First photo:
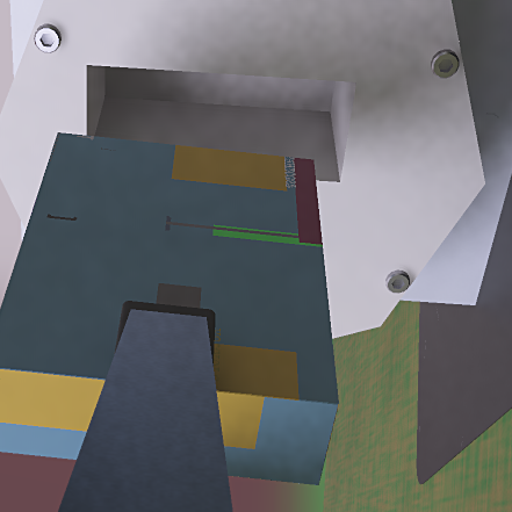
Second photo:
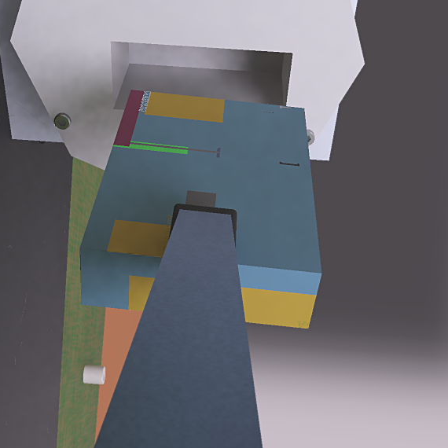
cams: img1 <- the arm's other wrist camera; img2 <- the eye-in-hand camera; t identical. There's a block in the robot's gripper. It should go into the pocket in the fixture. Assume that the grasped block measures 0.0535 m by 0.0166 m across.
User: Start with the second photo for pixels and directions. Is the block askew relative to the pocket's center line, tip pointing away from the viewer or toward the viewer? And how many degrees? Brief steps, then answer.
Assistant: Tip at (215, 123)
30 mm back along its center line: (210, 172)
If it were straight, that would be at (210, 172)
The difference has a component of 0.0 px toward the viewer
At about 3.1 px/mm, that's 0.0 / 3.1 = 0.0 mm
Its tail end leans asin(0.0 / 30) = 0° that way
Final answer: 0 degrees
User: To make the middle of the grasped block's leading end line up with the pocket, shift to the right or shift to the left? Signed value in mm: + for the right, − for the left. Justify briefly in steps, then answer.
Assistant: Tip at (215, 123), pocket at (199, 82)
Gap along the axis ≈ 30.4 mm
Pushed straight in, it lands at (219, 83)
Its miss has a component of 19.4 px to the right
Scale that way ≈ 2.88 px/mm
Offset = 19.4 / 2.88 = 6.7 mm
Final answer: -6.7
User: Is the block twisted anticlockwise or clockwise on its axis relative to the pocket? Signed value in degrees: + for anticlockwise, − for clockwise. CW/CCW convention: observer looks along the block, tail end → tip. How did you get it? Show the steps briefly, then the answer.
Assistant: Across its tip, its midline runs from (130, 114) to (299, 132)
Matched to the pocket, that would run from (130, 117) to (300, 129)
So it's rolled about 2° clockwise
Final answer: -2
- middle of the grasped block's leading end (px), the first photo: (182, 182)
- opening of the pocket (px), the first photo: (217, 125)
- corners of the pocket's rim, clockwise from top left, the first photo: (86, 64), (356, 82), (340, 182), (86, 165)
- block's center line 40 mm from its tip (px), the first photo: (171, 281)
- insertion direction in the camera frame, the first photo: [0.07, -0.65, 0.76]
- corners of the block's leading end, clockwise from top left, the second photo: (131, 89), (304, 107), (295, 156), (129, 138)
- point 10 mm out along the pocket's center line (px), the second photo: (198, 94)
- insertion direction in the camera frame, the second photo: [0.07, -0.65, 0.76]
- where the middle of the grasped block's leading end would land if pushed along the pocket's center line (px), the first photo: (188, 123)
